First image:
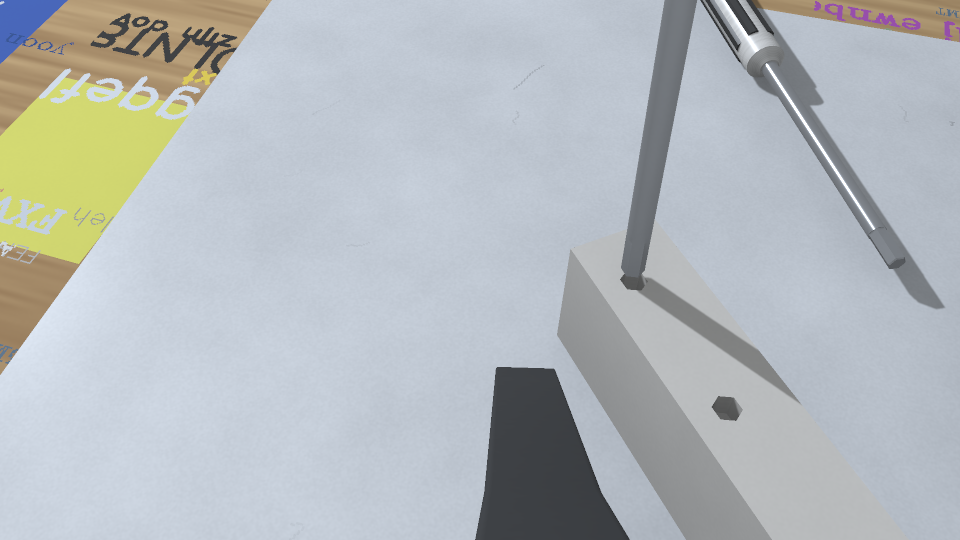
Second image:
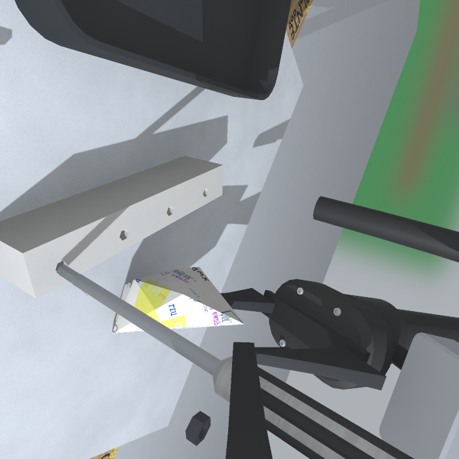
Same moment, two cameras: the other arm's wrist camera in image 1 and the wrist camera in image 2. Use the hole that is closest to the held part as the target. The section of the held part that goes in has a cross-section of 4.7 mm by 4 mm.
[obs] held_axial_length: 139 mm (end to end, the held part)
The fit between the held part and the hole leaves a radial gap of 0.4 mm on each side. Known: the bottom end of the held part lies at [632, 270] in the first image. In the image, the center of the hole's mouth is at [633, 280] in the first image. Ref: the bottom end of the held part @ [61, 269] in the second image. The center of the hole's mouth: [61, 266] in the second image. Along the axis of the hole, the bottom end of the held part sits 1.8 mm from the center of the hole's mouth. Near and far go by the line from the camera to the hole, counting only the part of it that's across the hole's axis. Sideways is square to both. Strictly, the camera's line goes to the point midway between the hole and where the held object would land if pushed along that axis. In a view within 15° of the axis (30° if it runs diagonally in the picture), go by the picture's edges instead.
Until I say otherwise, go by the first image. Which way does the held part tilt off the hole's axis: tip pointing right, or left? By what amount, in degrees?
2.4° right
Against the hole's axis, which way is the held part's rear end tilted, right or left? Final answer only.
Left
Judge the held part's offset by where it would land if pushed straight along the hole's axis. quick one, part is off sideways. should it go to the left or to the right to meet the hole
to the right
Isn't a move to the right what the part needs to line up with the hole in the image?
Yes
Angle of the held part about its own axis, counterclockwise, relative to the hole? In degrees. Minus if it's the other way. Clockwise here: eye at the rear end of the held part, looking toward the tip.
-3.7
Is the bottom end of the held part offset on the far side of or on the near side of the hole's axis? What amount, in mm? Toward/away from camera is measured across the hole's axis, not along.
1.0 mm to the far side
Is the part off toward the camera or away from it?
away
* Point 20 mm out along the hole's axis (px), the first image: [651, 211]
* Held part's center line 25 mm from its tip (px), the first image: [649, 177]
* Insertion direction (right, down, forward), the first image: [-0.02, 0.63, 0.77]
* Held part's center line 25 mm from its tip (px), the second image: [103, 295]
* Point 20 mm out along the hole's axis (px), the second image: [95, 285]
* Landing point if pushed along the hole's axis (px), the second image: [58, 268]
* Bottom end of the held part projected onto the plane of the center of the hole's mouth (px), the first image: [631, 275]
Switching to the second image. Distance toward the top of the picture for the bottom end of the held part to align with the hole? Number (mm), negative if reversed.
0.9
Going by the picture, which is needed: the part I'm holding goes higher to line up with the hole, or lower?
higher
